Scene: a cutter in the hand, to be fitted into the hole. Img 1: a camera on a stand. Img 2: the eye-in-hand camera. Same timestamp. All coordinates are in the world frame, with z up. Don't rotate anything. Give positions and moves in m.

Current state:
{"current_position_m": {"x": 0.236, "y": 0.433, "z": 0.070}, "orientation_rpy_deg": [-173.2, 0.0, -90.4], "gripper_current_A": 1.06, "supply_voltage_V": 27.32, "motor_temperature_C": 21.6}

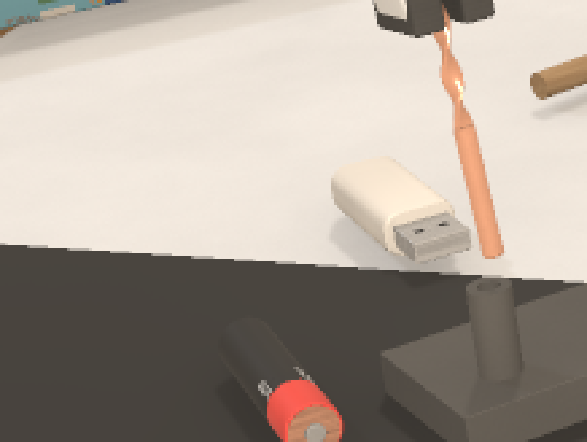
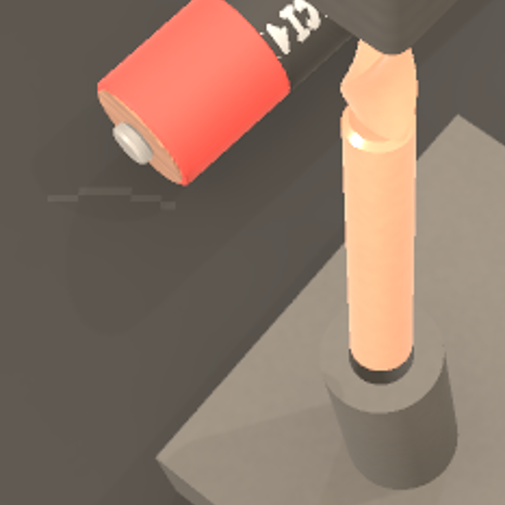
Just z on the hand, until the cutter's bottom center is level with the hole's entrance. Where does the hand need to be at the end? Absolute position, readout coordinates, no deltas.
{"x": 0.236, "y": 0.433, "z": 0.065}
